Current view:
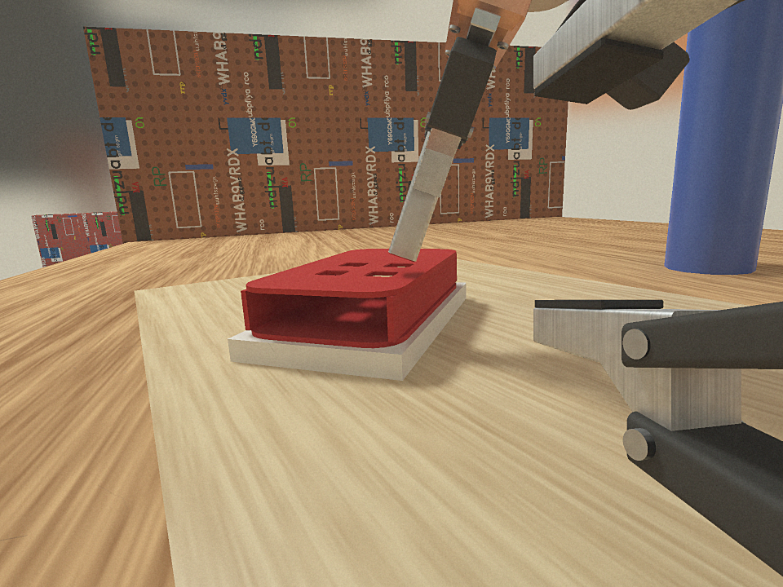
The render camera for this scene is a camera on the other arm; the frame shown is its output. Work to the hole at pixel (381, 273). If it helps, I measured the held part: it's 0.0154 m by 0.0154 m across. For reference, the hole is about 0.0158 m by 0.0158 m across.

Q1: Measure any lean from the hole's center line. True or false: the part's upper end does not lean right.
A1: false
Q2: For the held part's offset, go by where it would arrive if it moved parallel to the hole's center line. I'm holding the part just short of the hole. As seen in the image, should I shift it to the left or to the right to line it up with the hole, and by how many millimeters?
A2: To the left, 11.4 mm
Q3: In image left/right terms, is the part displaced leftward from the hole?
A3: No
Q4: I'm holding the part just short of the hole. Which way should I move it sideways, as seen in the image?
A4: Left.
